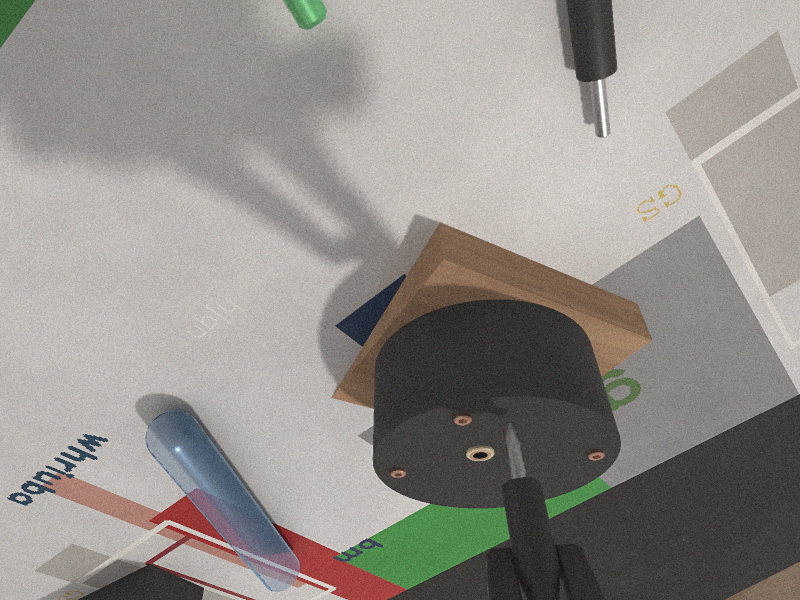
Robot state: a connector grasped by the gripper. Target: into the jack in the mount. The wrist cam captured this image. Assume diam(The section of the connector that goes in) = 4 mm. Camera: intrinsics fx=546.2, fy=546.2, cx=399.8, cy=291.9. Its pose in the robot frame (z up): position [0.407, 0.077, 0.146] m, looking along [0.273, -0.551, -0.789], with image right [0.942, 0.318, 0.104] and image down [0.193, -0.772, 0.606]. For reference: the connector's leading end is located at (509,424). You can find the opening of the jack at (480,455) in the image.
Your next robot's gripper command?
Tilt the connector's rear end 2.1° away from the camera, pivoting on its tip. Move the connector 10 mm left and 22 mm away from the camera. Then slide it straight in.
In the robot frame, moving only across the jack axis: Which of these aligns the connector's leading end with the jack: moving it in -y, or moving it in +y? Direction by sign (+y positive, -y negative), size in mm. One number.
-24
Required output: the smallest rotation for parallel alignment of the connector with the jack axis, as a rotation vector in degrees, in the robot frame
[3, 0, 0]
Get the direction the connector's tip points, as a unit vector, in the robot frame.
[0.03, 0.15, -0.99]
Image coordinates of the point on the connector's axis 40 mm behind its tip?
(539,579)
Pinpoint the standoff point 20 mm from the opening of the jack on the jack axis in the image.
(488,520)
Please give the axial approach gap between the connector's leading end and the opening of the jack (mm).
2 mm
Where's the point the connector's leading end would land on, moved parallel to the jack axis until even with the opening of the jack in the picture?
(507,416)
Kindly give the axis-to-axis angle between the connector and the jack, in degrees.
2.6°
